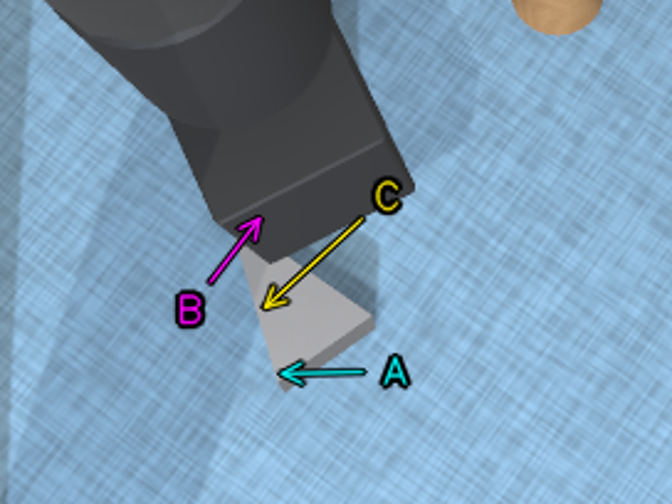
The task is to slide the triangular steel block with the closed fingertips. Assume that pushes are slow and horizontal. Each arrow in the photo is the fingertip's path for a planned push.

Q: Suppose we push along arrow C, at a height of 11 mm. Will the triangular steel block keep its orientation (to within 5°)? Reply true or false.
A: false
